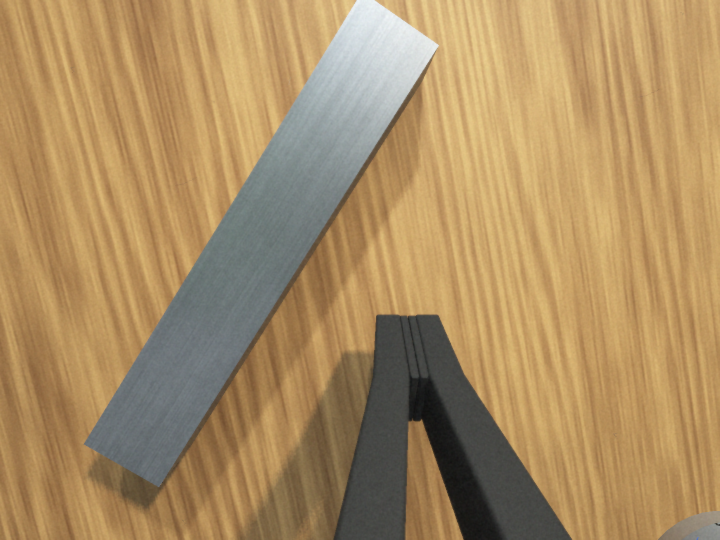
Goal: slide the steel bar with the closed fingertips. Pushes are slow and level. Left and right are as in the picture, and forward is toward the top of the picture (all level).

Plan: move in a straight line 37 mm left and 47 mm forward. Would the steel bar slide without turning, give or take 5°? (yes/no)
no
